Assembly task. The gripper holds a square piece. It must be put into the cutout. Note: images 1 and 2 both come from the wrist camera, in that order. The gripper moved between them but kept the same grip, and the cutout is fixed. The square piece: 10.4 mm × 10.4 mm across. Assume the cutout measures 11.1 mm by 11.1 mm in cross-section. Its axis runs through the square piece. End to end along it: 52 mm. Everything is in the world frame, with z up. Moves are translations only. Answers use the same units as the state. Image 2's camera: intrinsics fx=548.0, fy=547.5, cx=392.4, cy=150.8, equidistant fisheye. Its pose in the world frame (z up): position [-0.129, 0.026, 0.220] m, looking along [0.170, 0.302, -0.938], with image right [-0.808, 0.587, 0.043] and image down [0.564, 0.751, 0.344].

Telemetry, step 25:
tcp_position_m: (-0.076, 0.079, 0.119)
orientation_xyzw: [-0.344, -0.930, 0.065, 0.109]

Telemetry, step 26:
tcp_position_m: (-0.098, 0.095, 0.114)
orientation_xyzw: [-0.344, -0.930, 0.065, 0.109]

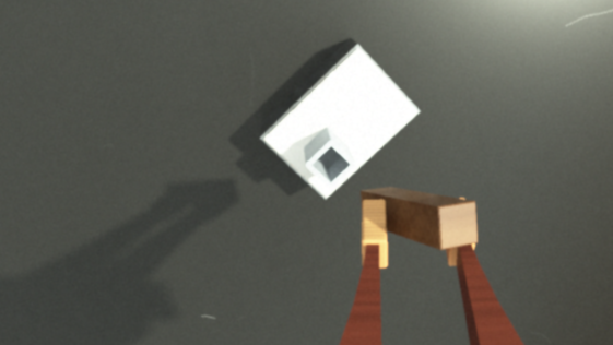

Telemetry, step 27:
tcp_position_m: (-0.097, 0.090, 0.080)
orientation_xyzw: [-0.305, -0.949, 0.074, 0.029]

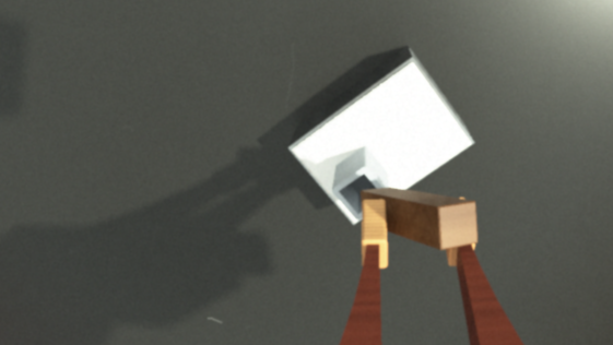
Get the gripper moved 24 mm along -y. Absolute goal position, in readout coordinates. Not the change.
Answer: (-0.097, 0.066, 0.080)
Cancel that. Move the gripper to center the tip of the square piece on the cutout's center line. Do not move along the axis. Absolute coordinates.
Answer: (-0.092, 0.088, 0.080)
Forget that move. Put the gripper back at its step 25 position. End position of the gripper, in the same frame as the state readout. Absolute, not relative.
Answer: (-0.076, 0.079, 0.119)
